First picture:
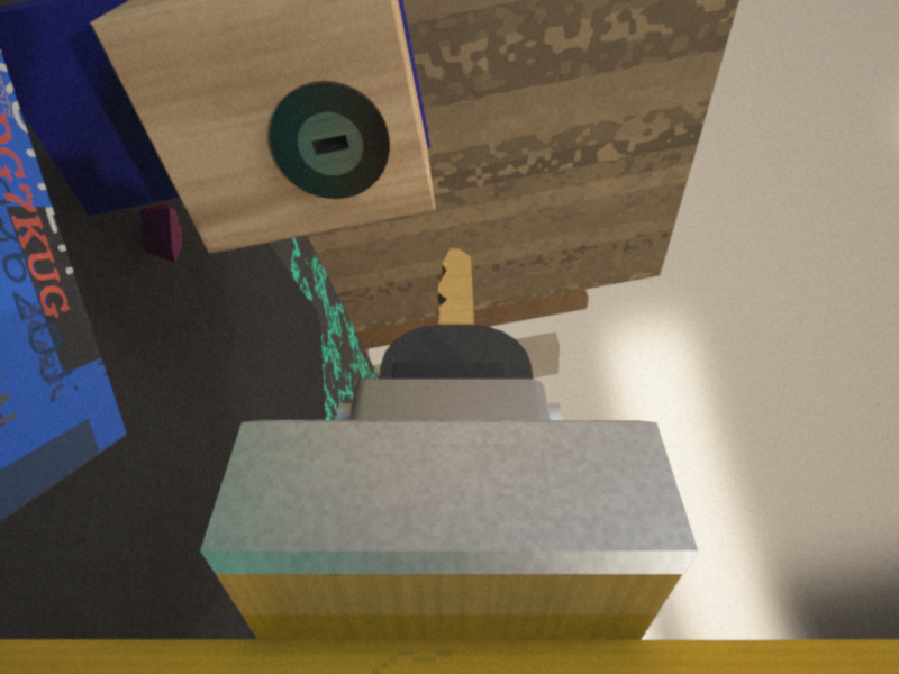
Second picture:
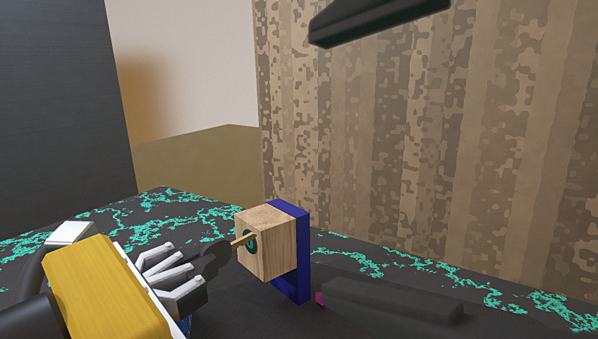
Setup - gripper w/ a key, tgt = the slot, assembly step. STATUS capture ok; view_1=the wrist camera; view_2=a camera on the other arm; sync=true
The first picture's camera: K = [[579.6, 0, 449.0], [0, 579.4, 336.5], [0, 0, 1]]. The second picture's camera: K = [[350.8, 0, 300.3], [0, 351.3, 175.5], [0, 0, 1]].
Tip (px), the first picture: (454, 254)
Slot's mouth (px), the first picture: (330, 144)
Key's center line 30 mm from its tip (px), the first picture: (455, 353)
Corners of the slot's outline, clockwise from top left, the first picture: (311, 141), (345, 134), (349, 148), (315, 155)
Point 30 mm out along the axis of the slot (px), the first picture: (316, 217)
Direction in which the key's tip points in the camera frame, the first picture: [0.00, -0.69, 0.72]
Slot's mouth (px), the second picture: (249, 241)
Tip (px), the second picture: (255, 234)
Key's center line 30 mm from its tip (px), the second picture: (224, 250)
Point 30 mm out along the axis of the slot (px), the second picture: (219, 253)
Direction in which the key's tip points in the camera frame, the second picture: [0.73, -0.32, 0.60]
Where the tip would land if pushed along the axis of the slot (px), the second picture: (263, 231)
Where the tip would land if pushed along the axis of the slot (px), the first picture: (451, 235)
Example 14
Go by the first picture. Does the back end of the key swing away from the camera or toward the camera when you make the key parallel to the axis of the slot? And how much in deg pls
Toward, 4°
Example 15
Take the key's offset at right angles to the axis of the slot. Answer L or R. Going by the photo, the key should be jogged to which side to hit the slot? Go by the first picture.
L
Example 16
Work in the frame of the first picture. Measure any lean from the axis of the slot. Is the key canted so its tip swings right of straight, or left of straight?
Right
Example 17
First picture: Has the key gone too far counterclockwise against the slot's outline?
No
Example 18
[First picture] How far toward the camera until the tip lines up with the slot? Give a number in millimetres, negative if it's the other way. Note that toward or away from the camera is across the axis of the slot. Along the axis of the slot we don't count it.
+20.9
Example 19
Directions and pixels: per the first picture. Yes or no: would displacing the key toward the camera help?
Yes
